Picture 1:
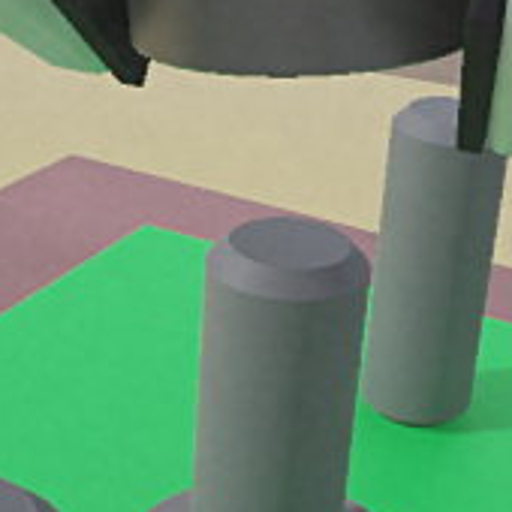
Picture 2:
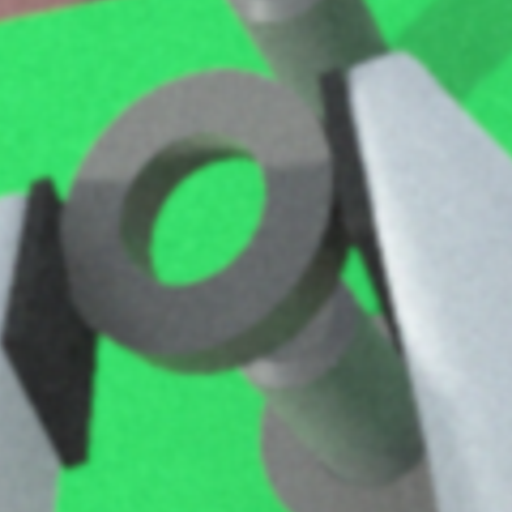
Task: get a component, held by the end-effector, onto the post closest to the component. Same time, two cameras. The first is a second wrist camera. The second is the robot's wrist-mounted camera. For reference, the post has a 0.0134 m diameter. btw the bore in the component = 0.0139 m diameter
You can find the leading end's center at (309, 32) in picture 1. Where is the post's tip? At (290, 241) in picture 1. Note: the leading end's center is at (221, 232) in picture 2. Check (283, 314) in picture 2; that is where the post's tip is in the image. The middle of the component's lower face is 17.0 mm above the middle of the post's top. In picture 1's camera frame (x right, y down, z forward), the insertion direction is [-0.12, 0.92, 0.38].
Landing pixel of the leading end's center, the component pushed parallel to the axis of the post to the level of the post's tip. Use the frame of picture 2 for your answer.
(281, 307)
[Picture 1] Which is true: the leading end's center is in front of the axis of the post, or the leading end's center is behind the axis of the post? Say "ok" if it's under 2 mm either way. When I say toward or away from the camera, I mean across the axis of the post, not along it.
ok
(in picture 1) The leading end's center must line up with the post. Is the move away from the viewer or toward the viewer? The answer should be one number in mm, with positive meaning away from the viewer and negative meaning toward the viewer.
-0.7
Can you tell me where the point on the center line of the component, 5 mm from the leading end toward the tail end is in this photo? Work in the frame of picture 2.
(194, 210)
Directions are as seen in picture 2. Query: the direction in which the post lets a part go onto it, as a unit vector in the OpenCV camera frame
[0.34, 0.47, 0.82]
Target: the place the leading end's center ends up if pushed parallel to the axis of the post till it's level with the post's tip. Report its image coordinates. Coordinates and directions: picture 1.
(292, 238)
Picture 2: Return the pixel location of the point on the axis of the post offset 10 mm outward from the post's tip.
(249, 272)
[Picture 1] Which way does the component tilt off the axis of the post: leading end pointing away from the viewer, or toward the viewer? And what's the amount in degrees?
Toward, 2°
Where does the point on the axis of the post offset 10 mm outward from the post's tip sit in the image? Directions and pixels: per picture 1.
(300, 124)
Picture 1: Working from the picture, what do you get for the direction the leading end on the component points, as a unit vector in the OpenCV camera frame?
[0.02, 0.93, 0.36]
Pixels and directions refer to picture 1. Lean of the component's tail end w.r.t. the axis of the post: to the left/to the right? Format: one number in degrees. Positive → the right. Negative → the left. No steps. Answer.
-8
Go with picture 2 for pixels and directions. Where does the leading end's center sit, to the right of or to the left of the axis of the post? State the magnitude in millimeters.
Left, 0.2 mm
